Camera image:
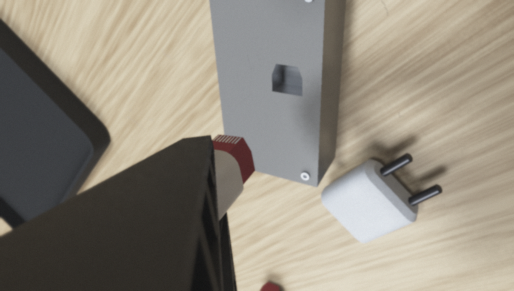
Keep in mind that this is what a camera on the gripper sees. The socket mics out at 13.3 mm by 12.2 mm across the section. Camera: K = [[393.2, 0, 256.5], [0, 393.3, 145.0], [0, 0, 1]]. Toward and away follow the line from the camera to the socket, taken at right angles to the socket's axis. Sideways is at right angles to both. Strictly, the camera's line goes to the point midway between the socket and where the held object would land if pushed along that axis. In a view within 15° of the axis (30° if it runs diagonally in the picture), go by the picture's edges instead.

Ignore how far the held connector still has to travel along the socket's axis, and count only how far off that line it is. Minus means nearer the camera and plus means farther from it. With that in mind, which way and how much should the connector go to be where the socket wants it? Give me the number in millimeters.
+0.9 mm
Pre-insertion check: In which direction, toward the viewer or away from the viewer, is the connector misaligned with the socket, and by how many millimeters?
Toward the viewer, 0.9 mm
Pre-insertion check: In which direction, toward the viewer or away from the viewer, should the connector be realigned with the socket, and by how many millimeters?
Away from the viewer, 0.9 mm
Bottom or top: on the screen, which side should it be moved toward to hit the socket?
top
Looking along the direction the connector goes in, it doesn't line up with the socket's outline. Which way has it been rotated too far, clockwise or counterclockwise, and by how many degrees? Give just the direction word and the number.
counterclockwise 7
